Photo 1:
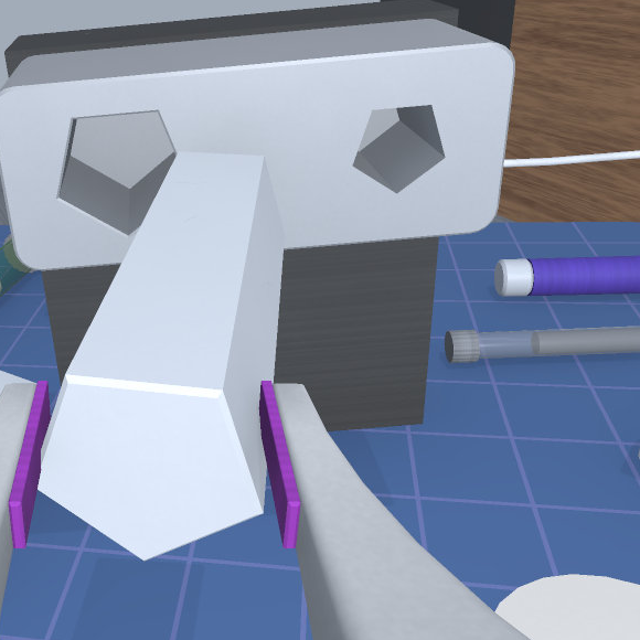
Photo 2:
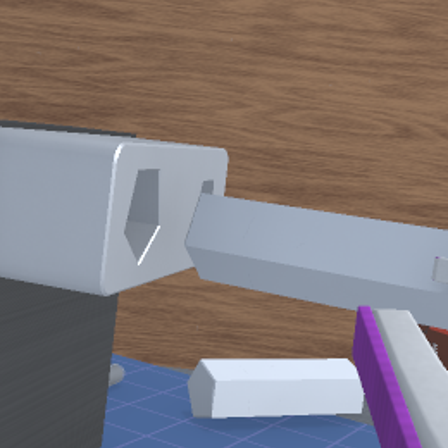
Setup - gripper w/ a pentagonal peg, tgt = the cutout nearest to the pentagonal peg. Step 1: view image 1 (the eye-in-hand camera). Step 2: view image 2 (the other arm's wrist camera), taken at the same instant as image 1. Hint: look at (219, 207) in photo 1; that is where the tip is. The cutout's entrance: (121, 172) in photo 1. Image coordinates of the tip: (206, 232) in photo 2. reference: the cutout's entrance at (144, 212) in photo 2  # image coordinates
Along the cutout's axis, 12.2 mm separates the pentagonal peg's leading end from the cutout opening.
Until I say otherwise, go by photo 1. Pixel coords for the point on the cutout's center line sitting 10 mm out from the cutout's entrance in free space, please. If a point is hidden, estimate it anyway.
(120, 188)

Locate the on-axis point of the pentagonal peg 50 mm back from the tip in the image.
(179, 344)

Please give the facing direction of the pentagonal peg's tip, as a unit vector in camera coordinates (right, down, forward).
[0.18, -0.46, 0.87]

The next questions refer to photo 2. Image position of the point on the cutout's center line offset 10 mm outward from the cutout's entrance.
(180, 217)

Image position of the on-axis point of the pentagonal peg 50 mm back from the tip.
(379, 262)

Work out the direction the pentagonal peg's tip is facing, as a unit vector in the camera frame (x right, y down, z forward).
[-0.85, -0.14, 0.51]

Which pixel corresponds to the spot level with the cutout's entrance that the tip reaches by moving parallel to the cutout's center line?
(165, 226)

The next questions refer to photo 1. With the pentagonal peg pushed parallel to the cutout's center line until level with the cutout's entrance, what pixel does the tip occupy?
(213, 186)

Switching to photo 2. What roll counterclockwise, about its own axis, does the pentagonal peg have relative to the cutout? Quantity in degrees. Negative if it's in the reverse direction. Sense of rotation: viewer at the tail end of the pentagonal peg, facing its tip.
-5

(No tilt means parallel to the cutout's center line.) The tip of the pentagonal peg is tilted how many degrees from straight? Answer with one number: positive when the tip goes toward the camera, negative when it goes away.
-11°

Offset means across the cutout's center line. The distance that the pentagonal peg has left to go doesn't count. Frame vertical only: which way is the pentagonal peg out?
Toward the bottom

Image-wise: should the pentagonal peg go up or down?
Up

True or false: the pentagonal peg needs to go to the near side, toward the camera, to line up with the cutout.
True

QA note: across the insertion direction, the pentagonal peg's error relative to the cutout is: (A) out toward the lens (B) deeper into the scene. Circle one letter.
B

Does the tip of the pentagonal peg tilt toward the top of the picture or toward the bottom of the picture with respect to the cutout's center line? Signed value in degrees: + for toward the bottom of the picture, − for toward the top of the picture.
-1

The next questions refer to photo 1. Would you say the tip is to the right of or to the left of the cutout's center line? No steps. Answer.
right
